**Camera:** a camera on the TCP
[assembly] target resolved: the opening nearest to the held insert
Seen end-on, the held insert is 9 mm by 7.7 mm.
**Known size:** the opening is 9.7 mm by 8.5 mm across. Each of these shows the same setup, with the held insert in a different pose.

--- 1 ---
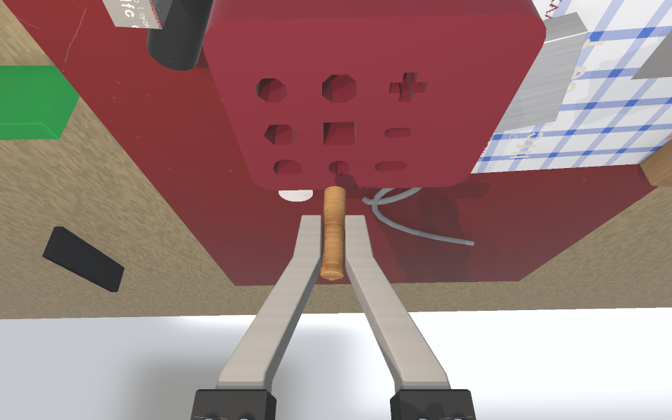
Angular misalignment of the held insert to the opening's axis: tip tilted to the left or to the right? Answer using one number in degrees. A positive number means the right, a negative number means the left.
3
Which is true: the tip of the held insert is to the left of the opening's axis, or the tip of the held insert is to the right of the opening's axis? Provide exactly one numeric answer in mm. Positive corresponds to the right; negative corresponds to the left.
-1.8
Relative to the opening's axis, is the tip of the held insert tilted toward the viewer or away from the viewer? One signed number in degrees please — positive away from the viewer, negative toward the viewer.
-2
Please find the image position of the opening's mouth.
x=339, y=167
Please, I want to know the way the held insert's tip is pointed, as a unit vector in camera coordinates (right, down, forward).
[0.04, -0.89, 0.46]
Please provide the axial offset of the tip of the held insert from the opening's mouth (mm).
12.6 mm

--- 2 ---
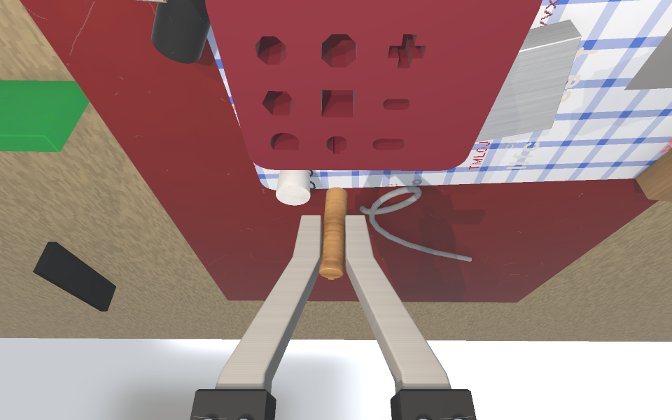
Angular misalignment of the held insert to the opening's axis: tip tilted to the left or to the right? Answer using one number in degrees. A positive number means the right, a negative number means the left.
4
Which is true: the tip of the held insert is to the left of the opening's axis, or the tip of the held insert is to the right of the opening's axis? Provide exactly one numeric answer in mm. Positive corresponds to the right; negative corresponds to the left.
-0.1
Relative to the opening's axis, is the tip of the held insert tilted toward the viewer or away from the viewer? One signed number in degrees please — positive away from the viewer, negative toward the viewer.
0
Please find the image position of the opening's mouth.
x=337, y=144
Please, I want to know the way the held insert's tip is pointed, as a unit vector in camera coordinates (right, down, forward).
[0.06, -0.84, 0.55]
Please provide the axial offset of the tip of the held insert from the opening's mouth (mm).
19.6 mm

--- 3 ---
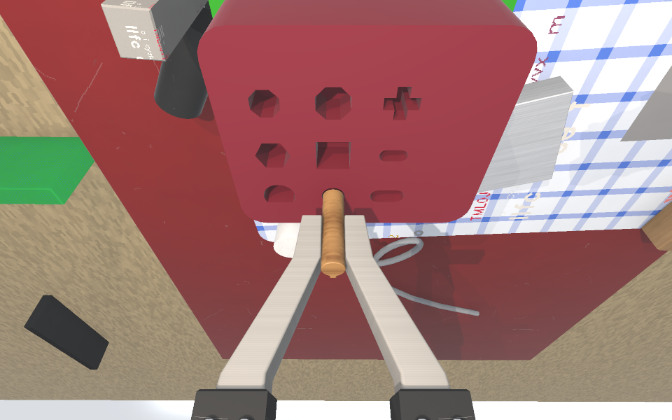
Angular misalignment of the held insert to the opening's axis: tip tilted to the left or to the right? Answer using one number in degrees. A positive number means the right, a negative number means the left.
0
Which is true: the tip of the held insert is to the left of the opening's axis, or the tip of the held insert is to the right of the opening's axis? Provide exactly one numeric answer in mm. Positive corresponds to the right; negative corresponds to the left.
0.0
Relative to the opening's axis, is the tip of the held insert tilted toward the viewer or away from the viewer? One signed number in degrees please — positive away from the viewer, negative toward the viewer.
0
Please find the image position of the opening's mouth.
x=333, y=196
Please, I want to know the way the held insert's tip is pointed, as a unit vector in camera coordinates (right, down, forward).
[0.00, -0.75, 0.66]
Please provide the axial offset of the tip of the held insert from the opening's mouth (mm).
0.1 mm

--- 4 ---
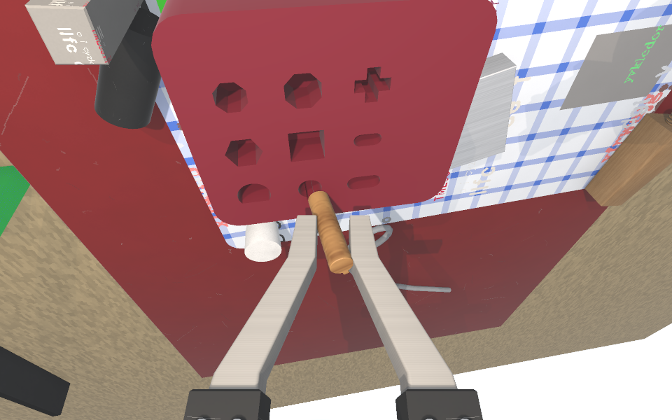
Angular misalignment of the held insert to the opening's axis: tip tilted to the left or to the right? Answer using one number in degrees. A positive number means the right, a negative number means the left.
-6
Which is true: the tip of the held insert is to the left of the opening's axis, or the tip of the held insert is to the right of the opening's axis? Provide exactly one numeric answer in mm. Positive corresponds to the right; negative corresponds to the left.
2.3
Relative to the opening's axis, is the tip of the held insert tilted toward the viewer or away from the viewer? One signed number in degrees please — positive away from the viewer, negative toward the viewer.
3
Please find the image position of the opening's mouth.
x=310, y=188
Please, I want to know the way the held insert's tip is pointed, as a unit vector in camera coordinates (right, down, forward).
[-0.26, -0.69, 0.68]
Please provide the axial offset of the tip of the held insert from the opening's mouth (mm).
0.7 mm

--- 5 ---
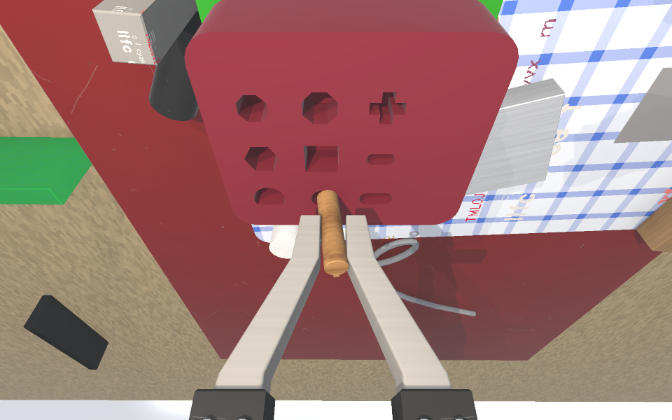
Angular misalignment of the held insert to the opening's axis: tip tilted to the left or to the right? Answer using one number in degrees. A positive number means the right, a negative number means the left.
-6
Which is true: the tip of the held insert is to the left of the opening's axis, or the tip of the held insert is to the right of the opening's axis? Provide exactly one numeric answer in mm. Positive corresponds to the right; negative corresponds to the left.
1.7
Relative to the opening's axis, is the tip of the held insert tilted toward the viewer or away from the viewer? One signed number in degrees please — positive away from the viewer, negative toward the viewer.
2
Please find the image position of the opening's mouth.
x=322, y=198
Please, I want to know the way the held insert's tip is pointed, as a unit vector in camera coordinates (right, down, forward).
[-0.10, -0.72, 0.68]
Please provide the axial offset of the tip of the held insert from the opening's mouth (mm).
0.5 mm
